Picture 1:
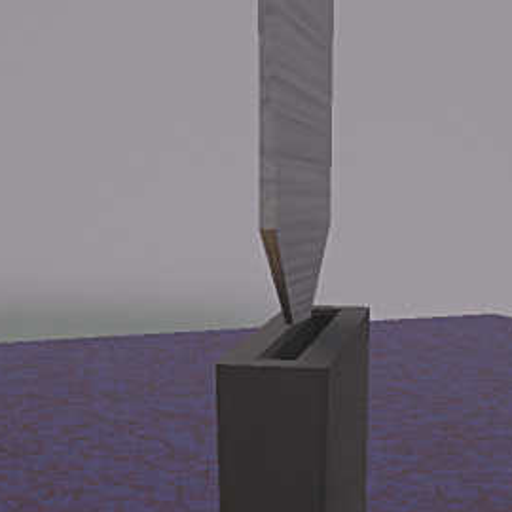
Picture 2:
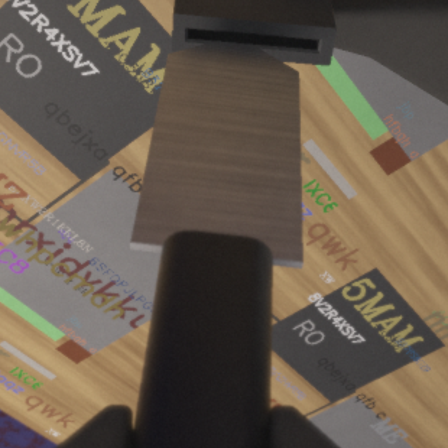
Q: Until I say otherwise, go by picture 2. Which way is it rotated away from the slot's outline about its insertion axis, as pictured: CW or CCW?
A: CW

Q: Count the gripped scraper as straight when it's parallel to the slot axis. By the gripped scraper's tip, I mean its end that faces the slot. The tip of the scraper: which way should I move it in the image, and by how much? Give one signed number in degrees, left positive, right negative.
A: 2°

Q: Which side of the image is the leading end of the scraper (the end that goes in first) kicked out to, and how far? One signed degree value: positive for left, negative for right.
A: -2°

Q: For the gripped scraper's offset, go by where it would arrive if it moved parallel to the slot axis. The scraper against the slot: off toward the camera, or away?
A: away

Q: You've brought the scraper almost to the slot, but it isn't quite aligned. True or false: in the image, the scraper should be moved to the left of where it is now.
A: False

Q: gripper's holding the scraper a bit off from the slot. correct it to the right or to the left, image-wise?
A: to the right
